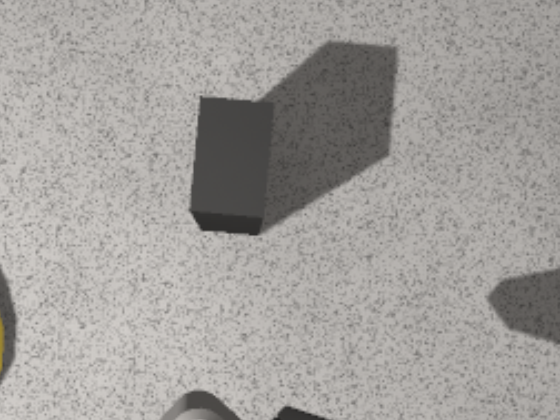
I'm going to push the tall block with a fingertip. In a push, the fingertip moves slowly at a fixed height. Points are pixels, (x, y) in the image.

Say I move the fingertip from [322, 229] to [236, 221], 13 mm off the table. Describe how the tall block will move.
It slides, and turns clockwise by about 30° (seen from above).
